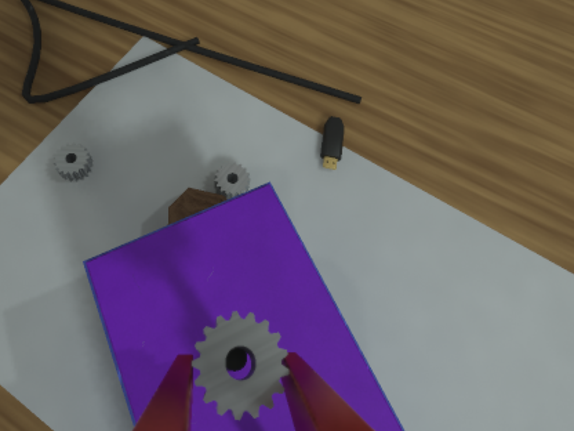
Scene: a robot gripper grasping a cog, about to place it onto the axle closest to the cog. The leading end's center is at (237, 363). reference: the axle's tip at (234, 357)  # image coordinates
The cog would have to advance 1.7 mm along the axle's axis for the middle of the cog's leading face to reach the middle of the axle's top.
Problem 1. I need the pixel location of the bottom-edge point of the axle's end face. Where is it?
(235, 371)

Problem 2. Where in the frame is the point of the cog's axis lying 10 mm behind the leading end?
(240, 363)

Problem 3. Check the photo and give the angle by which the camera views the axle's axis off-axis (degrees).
3.7

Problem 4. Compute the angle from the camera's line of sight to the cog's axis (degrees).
3.7

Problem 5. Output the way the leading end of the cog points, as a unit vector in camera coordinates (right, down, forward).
[-0.03, 0.46, 0.88]

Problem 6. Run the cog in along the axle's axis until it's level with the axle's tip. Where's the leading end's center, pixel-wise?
(236, 363)

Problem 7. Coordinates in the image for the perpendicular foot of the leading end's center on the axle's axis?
(235, 356)

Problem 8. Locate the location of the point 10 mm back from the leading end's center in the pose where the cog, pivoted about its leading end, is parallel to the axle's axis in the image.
(240, 363)

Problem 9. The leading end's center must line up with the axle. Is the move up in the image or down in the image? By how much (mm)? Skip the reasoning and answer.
1.4 mm up

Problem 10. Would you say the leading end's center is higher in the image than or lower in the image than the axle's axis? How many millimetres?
1.4 mm lower

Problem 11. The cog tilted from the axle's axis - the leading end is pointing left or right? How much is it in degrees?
0.0 degrees
